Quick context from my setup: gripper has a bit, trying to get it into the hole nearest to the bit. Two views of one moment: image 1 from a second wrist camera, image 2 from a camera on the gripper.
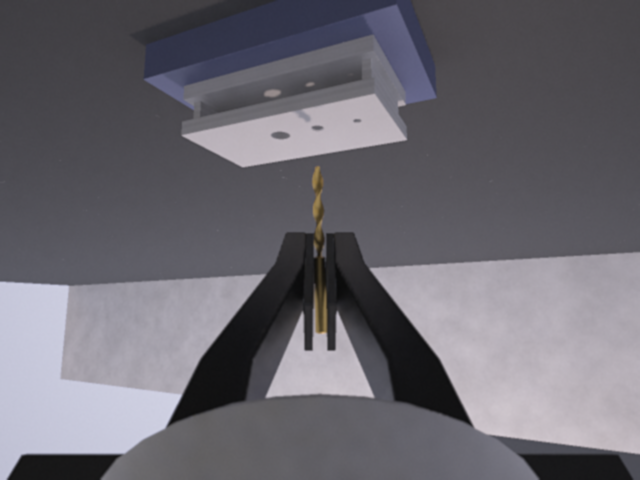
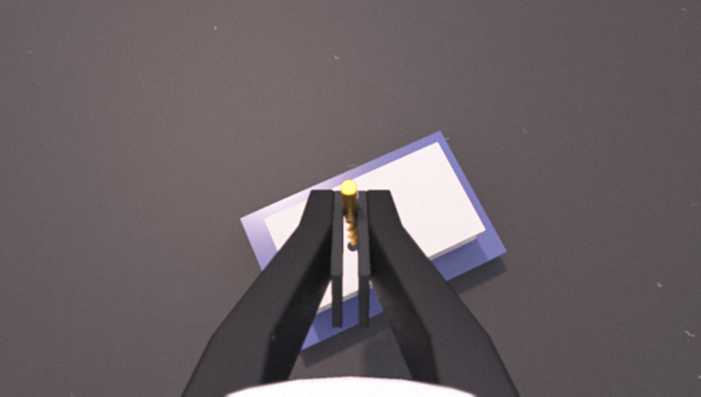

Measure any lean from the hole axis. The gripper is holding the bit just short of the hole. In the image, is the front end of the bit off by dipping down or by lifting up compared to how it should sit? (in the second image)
down
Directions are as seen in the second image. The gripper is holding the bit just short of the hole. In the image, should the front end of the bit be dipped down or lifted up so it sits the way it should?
up
